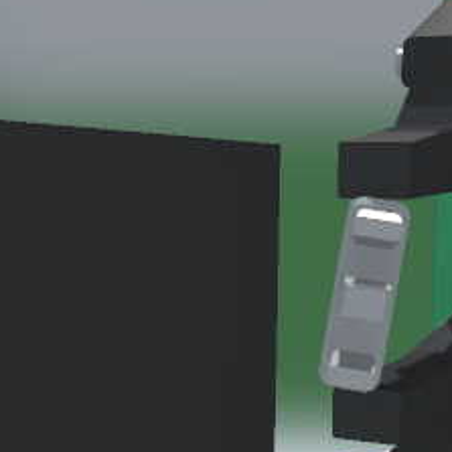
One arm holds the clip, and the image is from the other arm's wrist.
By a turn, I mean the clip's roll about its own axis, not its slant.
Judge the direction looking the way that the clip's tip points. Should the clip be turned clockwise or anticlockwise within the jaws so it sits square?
clockwise
